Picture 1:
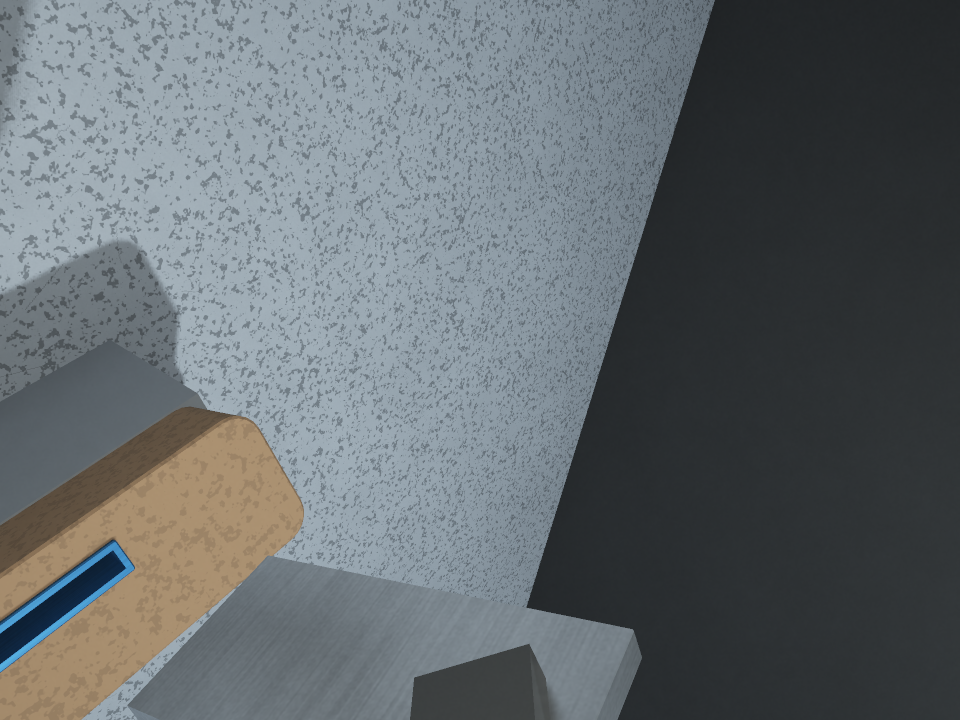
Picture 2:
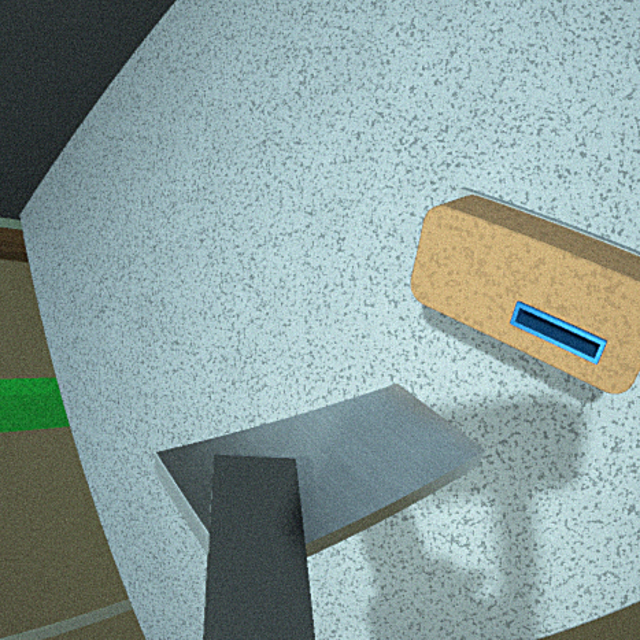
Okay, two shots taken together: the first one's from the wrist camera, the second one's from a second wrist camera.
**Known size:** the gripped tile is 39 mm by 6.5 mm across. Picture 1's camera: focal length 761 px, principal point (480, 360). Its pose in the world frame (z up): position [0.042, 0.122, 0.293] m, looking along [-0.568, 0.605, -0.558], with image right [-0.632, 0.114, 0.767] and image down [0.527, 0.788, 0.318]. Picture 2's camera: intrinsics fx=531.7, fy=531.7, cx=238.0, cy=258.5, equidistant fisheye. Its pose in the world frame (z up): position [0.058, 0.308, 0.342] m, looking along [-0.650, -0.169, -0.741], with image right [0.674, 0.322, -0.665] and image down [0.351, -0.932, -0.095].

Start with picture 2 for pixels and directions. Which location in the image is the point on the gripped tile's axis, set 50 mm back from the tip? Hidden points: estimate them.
(315, 474)
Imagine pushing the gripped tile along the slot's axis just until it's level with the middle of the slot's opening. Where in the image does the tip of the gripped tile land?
(521, 335)
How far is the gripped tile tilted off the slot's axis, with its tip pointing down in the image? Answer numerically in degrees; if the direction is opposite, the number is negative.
6
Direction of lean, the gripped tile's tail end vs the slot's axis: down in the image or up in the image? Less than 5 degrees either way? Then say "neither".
Up
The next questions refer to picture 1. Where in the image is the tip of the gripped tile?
(210, 634)
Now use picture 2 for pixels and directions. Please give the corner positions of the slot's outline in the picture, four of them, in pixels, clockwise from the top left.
(519, 307), (600, 344), (594, 359), (514, 321)
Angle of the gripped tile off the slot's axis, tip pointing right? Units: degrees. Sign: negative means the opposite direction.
11
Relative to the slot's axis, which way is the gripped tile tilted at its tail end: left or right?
Left
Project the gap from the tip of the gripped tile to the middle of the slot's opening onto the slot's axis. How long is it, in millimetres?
81.5 mm
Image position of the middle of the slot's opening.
(557, 332)
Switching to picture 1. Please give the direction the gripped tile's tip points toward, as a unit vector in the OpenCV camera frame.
[-0.83, 0.01, 0.56]
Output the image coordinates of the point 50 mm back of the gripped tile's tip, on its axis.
(398, 692)
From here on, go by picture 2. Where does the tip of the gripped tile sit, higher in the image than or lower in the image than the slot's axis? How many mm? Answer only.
Lower, 6.5 mm
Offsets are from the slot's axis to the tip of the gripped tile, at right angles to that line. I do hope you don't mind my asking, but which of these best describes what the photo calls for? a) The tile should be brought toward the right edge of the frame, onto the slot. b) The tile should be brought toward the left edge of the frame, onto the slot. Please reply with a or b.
a
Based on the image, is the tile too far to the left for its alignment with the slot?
Yes
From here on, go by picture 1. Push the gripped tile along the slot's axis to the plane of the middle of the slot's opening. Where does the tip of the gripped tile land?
(87, 549)
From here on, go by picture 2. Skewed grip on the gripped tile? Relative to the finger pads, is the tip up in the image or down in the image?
Down
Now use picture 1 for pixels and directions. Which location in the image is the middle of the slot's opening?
(55, 607)
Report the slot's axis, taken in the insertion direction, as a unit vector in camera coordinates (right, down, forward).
[-0.68, -0.03, 0.73]
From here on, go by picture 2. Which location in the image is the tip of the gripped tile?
(436, 423)
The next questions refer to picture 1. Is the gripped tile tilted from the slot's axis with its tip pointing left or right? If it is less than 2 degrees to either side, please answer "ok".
Left
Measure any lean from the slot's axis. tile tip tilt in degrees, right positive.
-13
